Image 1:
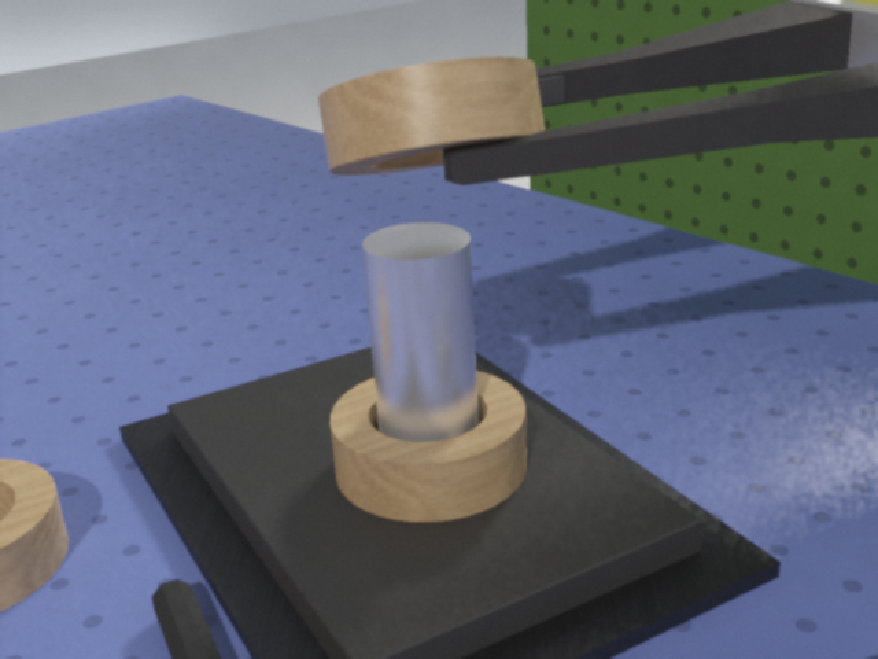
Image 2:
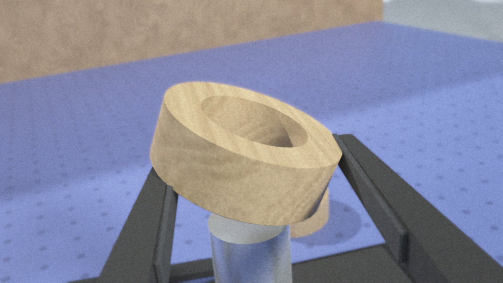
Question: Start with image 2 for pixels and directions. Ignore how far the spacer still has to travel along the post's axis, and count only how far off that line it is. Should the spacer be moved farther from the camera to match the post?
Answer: Yes
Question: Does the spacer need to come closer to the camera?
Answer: No.
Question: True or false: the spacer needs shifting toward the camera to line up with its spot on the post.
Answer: False
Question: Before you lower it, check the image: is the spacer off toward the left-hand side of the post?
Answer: Yes
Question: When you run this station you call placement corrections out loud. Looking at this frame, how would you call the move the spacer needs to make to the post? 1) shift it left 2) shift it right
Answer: 2
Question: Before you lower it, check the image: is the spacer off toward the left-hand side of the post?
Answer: Yes
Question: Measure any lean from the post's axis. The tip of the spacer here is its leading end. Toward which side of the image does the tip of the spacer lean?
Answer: Left
